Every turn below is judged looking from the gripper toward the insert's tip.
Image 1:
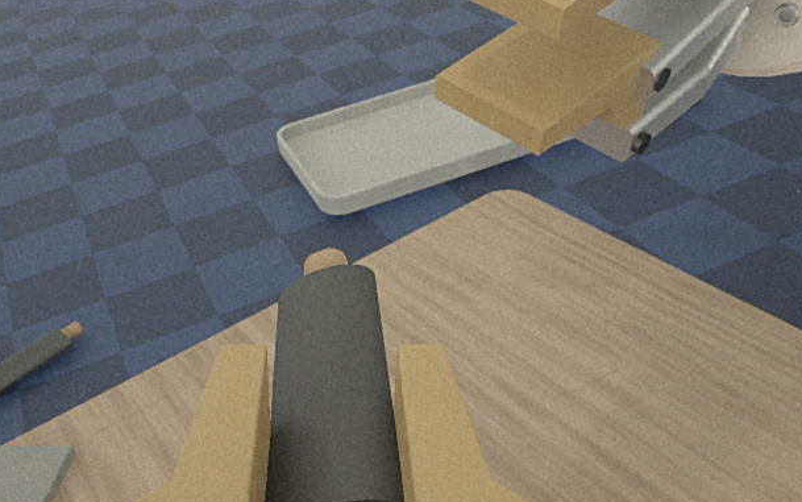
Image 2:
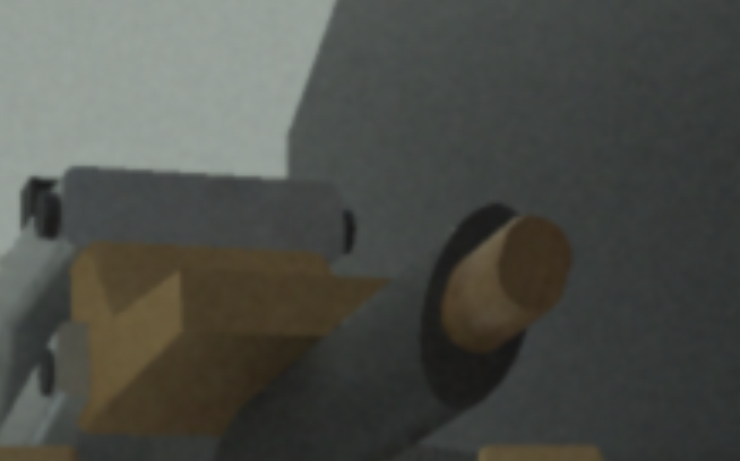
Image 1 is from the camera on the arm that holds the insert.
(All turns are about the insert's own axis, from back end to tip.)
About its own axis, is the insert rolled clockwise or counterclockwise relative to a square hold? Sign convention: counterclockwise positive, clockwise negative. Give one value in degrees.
22
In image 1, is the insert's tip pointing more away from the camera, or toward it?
away
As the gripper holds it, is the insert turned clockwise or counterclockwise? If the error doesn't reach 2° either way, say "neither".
counterclockwise
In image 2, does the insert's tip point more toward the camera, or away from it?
toward
